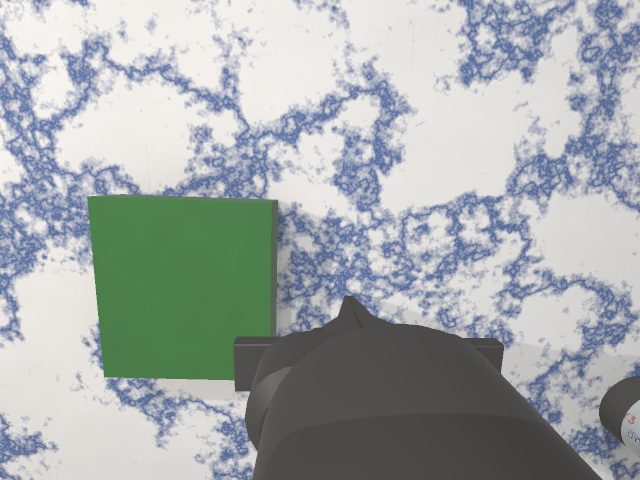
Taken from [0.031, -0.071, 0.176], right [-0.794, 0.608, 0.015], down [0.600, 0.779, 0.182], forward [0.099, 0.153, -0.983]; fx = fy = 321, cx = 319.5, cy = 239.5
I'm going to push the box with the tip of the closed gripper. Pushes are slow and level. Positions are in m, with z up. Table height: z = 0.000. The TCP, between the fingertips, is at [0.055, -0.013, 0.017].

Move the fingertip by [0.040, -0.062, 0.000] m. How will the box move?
It slides, and turns counterclockwise by about 20° (seen from above).

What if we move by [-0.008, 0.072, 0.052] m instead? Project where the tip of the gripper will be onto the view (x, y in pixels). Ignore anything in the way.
[487, 470]
